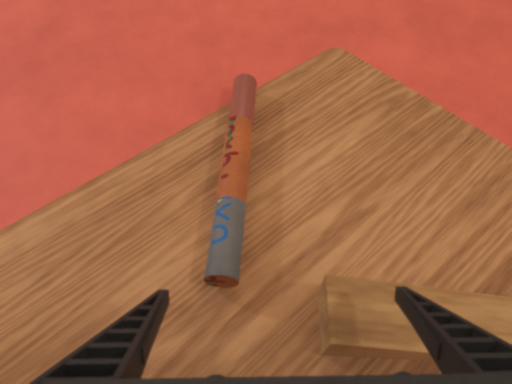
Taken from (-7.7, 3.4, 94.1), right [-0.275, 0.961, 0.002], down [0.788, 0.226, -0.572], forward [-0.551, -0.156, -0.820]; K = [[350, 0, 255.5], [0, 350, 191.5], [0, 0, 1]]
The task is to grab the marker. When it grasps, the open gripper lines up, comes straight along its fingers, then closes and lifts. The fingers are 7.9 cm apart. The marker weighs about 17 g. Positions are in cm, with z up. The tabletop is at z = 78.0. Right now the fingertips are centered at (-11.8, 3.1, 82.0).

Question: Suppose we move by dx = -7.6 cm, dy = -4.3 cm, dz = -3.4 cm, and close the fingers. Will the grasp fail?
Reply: No

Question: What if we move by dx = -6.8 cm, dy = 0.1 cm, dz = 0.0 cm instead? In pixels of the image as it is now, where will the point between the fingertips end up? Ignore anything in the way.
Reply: (319, 154)

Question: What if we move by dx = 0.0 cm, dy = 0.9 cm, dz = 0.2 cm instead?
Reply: (309, 300)

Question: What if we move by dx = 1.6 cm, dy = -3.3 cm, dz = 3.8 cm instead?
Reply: (149, 270)

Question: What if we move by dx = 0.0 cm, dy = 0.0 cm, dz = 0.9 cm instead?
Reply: (284, 285)

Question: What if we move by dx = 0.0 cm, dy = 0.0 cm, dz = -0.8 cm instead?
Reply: (281, 301)

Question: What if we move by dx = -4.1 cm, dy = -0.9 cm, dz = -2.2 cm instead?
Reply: (281, 223)
